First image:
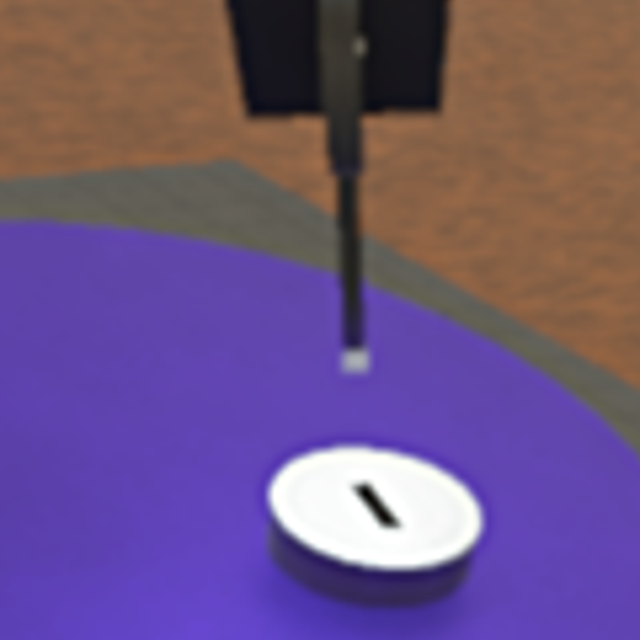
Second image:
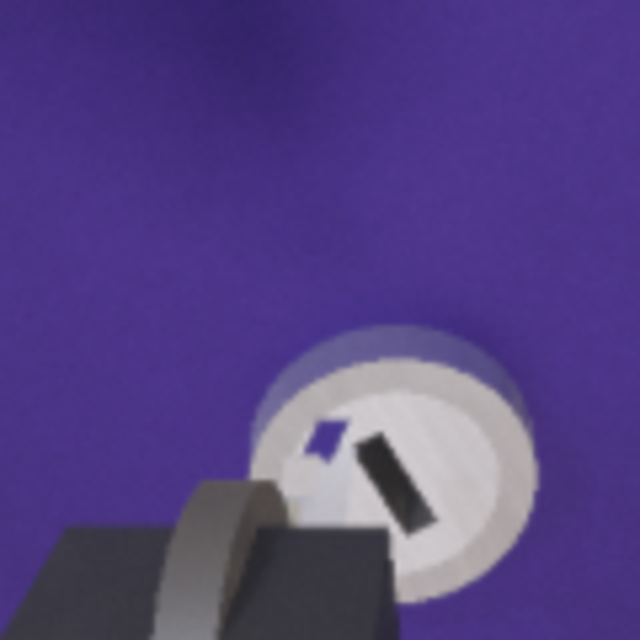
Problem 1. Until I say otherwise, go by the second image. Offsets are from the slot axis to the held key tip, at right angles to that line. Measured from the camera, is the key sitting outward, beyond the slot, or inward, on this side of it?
Inward
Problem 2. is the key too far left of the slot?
yes
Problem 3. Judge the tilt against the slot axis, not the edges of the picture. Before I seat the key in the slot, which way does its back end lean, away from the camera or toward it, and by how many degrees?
Toward the camera, by 5.2 degrees.
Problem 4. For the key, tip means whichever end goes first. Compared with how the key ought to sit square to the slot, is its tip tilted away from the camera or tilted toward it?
Away from the camera
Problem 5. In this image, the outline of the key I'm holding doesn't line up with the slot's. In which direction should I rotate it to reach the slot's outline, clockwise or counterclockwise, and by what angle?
Counterclockwise, 24.6°.
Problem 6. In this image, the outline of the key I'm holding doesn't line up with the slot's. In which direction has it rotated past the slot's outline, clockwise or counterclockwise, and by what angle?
Clockwise, 24.6°.
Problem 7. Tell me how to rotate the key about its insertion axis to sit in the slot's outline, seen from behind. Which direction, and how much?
Counterclockwise, 24.6 degrees
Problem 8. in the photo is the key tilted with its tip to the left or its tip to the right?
right
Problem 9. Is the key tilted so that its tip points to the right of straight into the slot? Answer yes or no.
yes
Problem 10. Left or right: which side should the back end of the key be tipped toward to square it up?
Right
